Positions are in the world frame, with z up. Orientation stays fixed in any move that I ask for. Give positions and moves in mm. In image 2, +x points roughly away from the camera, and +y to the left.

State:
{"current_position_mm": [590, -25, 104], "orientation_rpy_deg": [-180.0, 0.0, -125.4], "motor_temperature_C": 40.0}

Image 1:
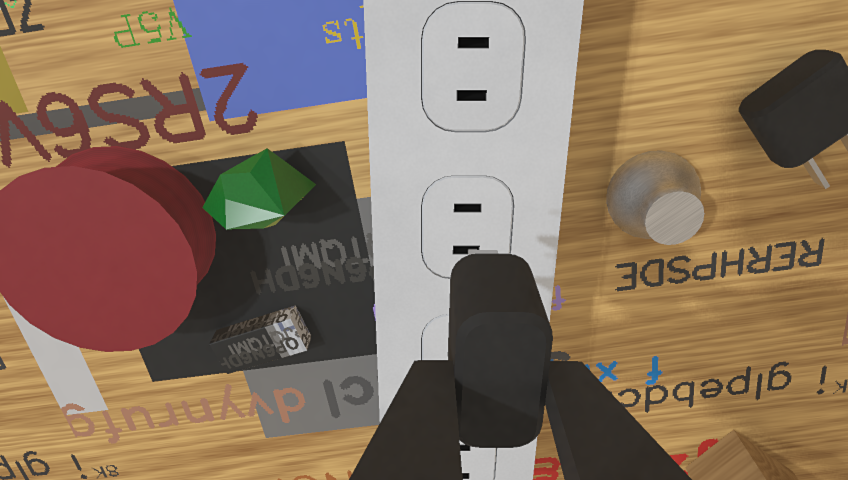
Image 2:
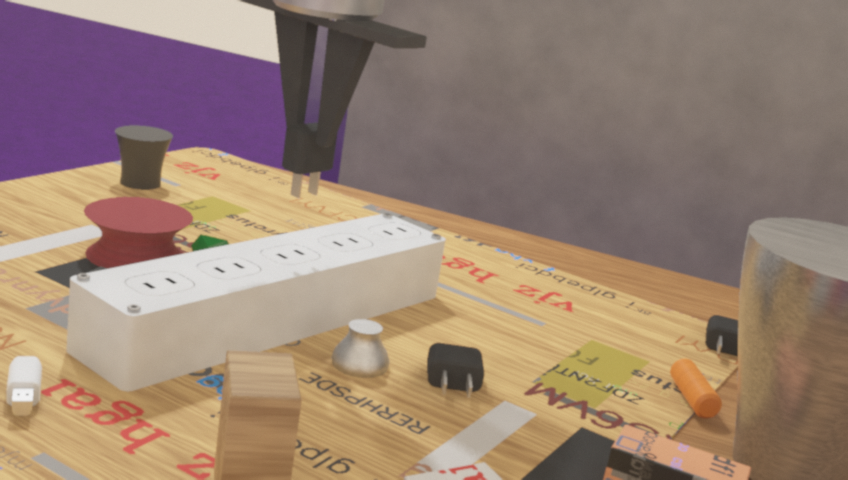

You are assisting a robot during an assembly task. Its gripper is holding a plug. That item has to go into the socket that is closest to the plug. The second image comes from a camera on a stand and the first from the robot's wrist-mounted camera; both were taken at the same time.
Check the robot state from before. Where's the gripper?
[590, -25, 104]

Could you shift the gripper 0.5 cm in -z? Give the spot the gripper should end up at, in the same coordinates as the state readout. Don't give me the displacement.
[590, -25, 99]
